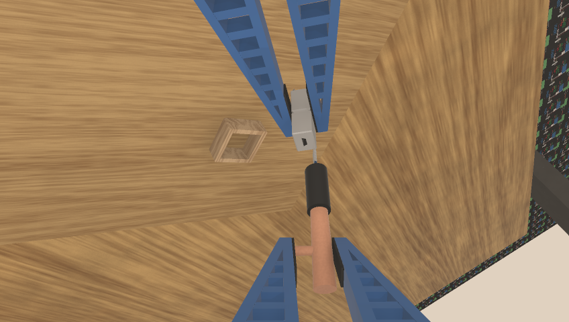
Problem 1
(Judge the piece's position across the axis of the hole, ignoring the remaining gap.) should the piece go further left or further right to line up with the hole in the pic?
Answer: further left
